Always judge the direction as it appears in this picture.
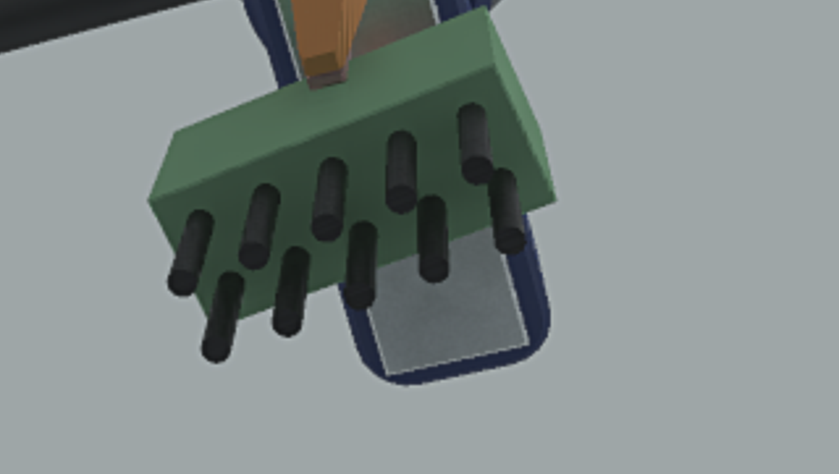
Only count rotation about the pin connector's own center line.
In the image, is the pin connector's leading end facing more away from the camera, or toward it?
Toward
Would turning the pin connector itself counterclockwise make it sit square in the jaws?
No
